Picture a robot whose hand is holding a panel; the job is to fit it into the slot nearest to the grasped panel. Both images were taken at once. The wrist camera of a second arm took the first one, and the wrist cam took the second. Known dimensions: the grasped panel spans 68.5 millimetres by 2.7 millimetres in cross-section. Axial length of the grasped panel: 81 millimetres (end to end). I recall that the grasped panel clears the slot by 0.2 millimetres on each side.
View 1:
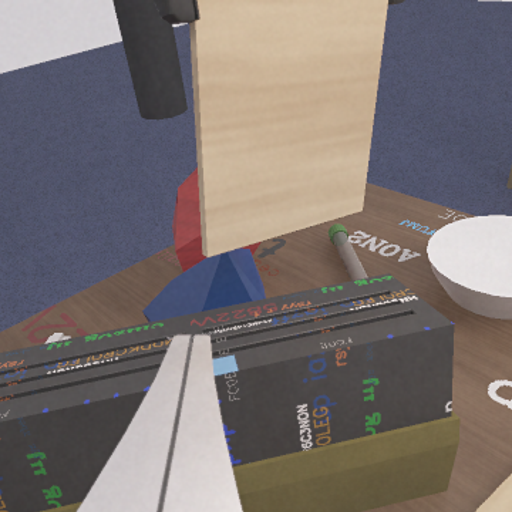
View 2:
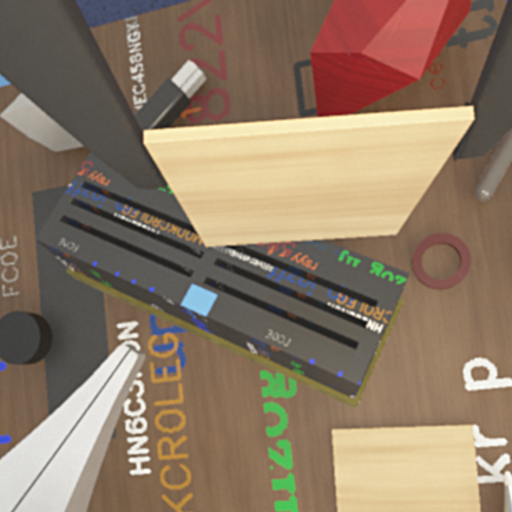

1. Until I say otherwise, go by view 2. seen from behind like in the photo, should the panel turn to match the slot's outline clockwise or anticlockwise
clockwise
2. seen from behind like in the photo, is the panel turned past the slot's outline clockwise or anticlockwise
anticlockwise
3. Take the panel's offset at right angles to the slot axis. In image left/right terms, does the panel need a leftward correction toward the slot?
Yes
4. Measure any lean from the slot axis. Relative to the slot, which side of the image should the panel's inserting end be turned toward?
Right
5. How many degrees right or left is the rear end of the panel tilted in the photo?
2.6° right.
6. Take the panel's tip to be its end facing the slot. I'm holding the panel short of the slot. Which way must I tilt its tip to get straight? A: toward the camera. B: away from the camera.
A
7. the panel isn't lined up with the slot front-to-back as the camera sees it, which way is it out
back, away from the camera
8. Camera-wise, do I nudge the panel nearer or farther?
nearer
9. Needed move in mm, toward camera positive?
1.4 mm
